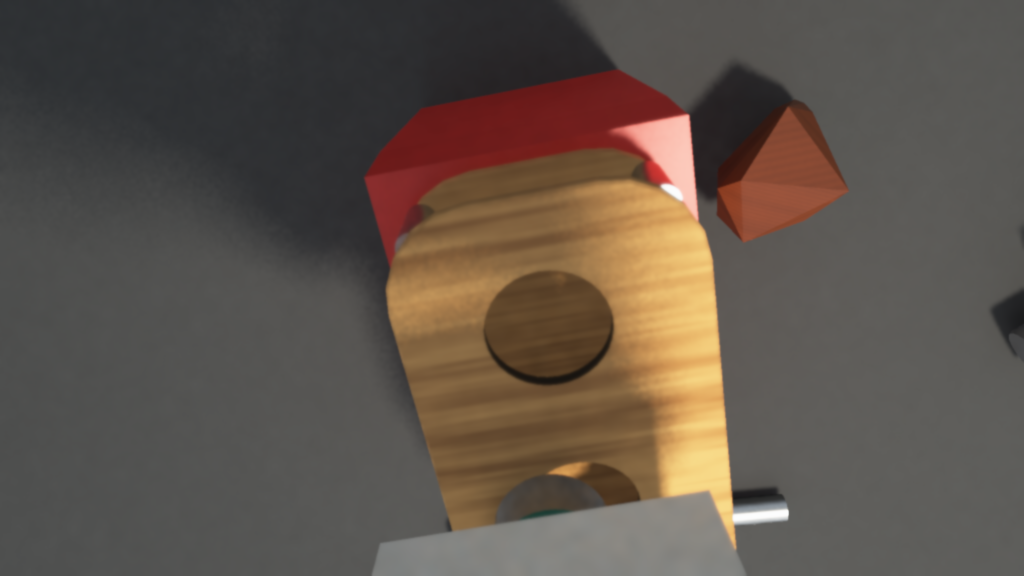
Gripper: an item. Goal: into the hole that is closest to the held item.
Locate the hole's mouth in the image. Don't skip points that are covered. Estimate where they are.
(583, 508)

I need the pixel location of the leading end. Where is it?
(551, 520)

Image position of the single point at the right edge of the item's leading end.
(605, 514)

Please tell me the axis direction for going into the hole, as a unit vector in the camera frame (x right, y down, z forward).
[-0.01, -0.42, 0.91]

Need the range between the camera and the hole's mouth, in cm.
12.7 cm

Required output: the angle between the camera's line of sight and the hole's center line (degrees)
42°

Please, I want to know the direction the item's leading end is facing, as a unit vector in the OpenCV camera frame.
[0.00, -0.33, 0.95]

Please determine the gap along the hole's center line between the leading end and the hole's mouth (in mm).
1 mm

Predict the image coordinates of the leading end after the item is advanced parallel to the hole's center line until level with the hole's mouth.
(551, 515)

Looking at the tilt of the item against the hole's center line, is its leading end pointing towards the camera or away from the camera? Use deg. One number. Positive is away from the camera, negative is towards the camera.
6

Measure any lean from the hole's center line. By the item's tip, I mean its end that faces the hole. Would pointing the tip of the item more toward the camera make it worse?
No

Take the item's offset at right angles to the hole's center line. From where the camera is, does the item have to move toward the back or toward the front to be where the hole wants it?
front

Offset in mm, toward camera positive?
-1 mm

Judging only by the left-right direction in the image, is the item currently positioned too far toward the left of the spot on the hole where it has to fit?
Yes
